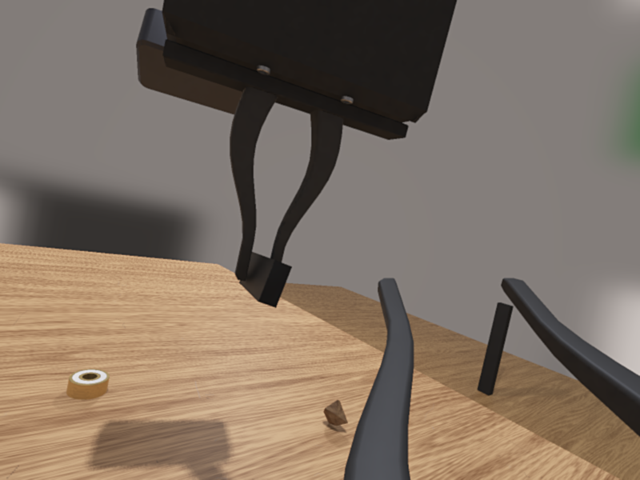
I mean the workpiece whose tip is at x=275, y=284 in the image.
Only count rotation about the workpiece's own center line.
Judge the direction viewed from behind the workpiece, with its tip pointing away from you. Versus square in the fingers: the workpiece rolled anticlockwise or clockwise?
Anticlockwise
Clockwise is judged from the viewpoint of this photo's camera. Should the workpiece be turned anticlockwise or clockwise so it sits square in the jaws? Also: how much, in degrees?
Anticlockwise, 11 deg
